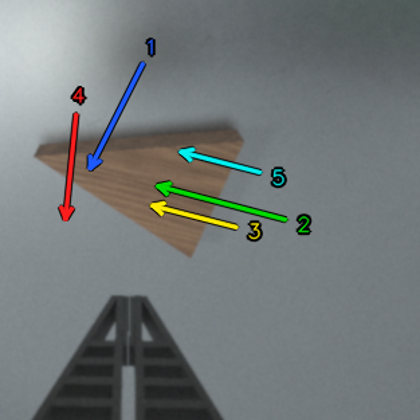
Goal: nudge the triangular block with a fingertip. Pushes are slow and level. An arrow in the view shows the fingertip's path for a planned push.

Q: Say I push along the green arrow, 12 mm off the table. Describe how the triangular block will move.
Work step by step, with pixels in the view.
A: The push goes from [285, 219] to [158, 186].
In the view, it goes mostly left.
The center of mass is at [156, 182].
The push's line passes through the center of mass.
Pushing left, through the center of mass, slides it with almost no turn.
Answer: It slides along with almost no turn.
